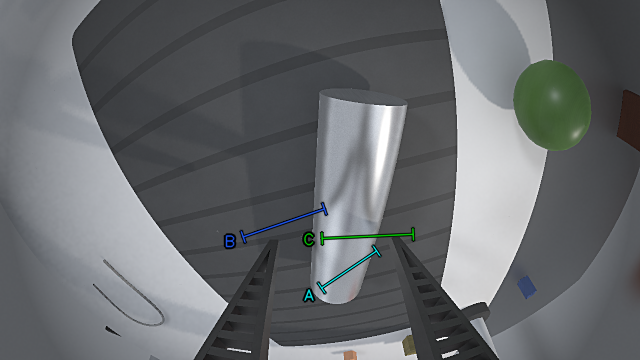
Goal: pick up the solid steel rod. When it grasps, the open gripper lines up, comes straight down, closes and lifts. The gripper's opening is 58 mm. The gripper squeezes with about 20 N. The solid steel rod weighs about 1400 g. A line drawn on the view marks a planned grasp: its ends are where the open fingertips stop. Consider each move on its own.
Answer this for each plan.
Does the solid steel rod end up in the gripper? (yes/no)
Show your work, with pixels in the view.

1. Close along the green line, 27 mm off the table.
Open fingertips: (322, 238) and (413, 234)
Way in: a finger hits the solid steel rod at (321, 249).
Answer: no

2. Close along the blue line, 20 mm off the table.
Open fingertips: (243, 236) and (324, 208)
Way in: a finger hits the solid steel rod at (336, 230).
Answer: no
